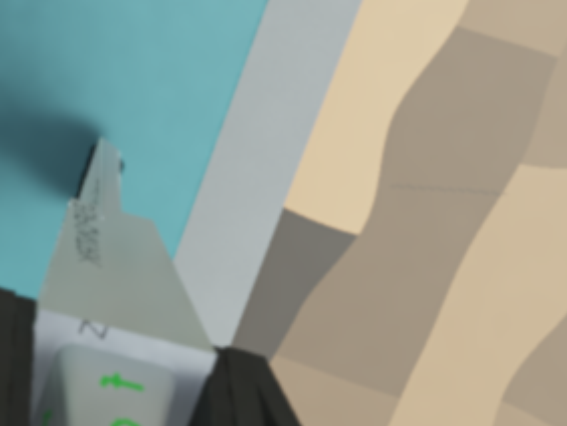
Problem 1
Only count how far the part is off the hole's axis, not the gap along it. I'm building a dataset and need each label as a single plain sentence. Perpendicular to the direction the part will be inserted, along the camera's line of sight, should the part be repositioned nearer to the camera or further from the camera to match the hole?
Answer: It should be repositioned further from the camera.
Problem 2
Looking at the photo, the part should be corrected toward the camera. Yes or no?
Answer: No
